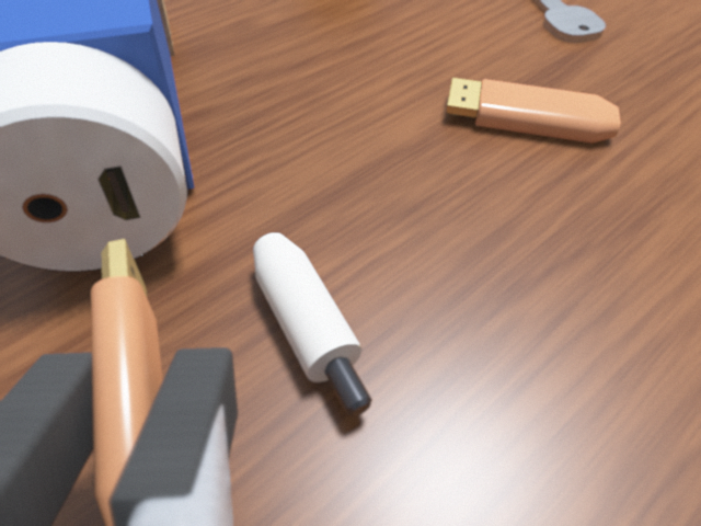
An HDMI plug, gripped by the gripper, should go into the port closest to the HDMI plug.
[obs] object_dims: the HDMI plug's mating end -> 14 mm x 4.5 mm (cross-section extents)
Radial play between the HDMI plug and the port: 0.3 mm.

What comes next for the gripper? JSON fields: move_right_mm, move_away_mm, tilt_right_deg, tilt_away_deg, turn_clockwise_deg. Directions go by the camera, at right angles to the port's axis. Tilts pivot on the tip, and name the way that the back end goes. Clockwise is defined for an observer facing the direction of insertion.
{"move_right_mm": 0.1, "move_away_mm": 0.0, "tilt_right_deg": 0, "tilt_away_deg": 0, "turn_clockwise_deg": 0}
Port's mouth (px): (118, 195)
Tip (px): (122, 266)
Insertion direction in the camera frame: [-0.29, -0.75, 0.60]
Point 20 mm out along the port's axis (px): (123, 271)
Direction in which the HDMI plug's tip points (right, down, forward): [-0.29, -0.75, 0.60]
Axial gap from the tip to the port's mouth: 18.8 mm
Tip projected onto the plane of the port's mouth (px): (118, 195)
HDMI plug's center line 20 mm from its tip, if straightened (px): (129, 360)
